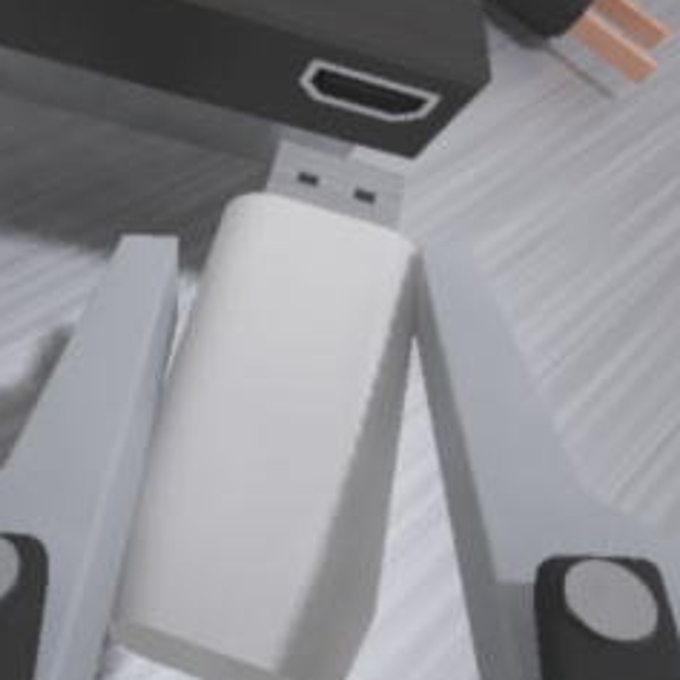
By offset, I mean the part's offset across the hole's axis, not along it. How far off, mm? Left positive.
2.9 mm
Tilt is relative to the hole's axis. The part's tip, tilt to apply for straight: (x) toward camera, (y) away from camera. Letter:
x
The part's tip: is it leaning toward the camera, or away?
away
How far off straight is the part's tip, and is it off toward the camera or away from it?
8°, away from the camera
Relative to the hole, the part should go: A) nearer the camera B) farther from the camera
B
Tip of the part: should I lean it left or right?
Left.
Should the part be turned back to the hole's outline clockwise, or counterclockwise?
clockwise
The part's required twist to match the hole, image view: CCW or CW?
CW
